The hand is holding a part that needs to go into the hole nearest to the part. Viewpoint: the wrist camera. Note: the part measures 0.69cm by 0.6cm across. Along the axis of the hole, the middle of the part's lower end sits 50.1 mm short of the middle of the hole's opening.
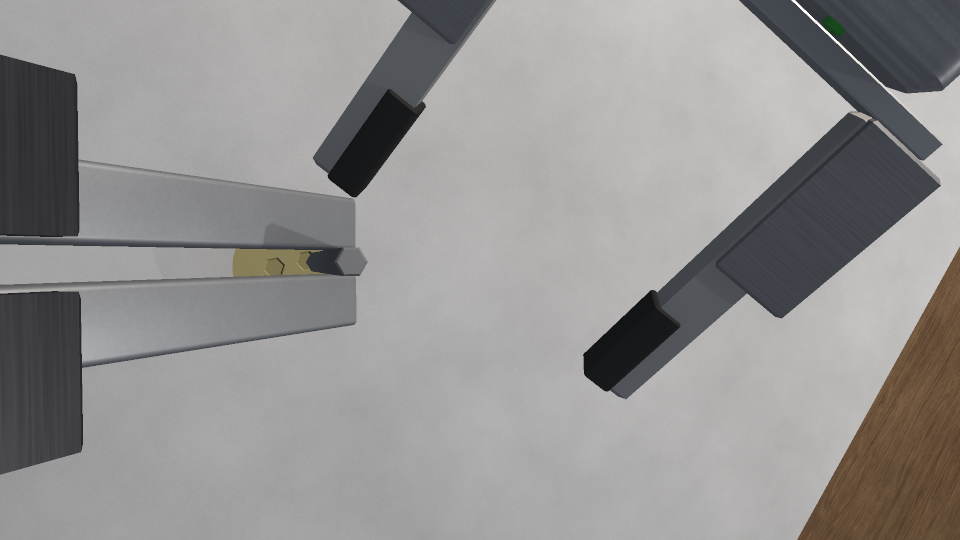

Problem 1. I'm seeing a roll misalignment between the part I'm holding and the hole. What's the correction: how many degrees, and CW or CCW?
12° CCW
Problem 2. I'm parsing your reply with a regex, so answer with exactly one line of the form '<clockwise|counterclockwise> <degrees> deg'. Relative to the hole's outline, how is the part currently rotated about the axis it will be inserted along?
clockwise 12 deg
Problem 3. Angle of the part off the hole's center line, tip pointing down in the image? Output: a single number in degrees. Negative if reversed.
0
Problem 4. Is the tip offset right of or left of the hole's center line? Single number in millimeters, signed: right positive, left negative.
-1
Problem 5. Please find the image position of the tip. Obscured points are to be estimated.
(316, 262)
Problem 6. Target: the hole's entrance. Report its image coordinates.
(306, 260)
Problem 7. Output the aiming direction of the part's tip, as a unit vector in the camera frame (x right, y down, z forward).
[-0.33, -0.01, 0.95]
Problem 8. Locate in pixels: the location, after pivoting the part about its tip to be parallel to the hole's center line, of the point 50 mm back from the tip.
(334, 261)
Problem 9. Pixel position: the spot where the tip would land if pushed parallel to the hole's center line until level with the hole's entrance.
(305, 262)
